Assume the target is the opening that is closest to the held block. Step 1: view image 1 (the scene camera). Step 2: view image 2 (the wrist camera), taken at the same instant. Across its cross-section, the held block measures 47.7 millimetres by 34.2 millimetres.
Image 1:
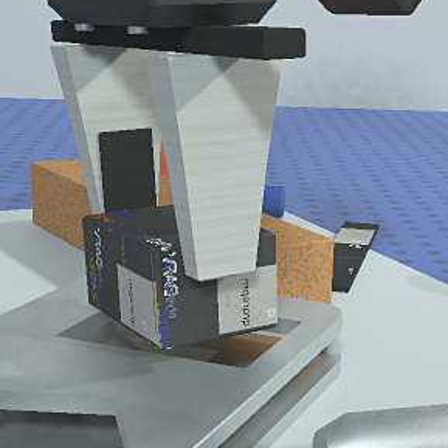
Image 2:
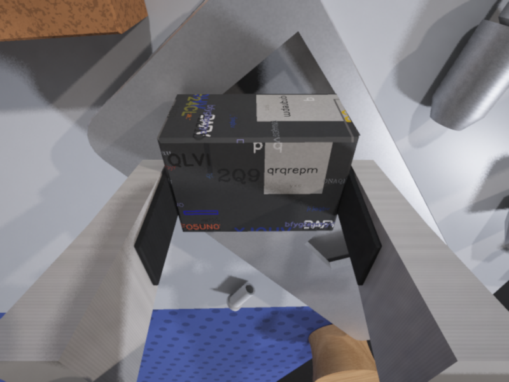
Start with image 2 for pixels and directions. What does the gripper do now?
Swing the held block's tail end 2° right, pivoting on its leading end. Twist it 38° counterclockwise, as seen from its tail end. Then slide it straight in.
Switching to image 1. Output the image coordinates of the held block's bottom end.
(179, 316)
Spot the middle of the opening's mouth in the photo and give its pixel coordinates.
(182, 328)
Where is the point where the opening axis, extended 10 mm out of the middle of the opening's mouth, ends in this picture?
(182, 293)
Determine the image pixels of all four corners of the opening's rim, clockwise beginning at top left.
(53, 335), (130, 295), (302, 321), (245, 368)
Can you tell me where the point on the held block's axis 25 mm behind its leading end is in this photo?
(175, 227)
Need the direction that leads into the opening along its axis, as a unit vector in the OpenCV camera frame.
[-0.04, 0.94, 0.34]
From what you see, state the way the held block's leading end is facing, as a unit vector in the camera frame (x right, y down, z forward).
[0.01, 0.94, 0.33]
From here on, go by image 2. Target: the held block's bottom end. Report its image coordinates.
(257, 141)
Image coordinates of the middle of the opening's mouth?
(263, 138)
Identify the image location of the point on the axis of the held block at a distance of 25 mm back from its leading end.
(258, 190)
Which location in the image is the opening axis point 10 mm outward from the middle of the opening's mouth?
(265, 154)
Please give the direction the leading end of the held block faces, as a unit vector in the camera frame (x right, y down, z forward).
[-0.01, -0.68, 0.73]
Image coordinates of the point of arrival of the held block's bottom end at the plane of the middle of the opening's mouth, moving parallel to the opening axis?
(256, 137)
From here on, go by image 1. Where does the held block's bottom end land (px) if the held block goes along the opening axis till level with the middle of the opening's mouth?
(179, 325)
